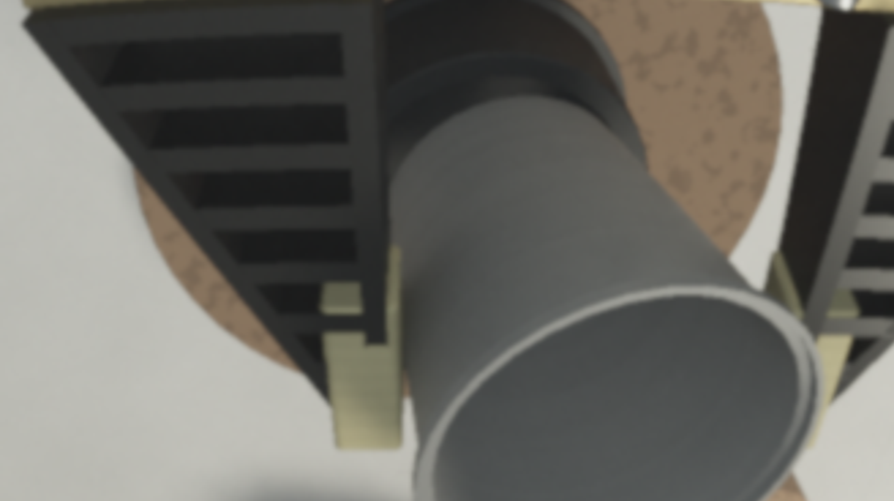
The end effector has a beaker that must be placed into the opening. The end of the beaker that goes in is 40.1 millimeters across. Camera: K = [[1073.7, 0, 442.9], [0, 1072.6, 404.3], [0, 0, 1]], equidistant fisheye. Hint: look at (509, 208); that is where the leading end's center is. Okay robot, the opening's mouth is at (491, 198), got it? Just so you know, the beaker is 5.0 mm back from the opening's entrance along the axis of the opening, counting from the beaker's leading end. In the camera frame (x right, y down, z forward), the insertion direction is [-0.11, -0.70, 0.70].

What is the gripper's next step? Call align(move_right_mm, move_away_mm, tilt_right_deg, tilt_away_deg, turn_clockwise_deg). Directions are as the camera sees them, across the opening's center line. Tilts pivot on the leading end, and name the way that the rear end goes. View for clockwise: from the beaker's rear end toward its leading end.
align(-2.4, 0.7, -6, -2, 0)
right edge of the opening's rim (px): (624, 164)
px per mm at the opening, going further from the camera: 5.0
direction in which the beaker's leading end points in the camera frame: [-0.22, -0.69, 0.69]
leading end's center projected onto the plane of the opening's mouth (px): (504, 191)
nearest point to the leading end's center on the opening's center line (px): (495, 216)
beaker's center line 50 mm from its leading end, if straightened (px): (572, 440)
